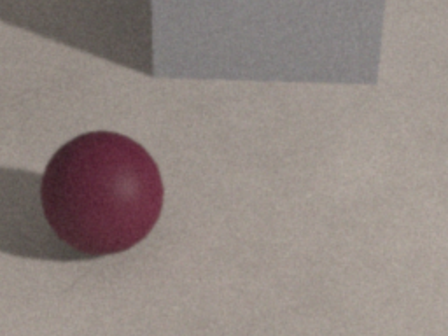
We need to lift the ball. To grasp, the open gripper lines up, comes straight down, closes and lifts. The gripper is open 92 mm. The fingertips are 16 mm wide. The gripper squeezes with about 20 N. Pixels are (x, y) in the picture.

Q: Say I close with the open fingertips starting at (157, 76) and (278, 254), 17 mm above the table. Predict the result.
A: The fingers miss it, and close on air.
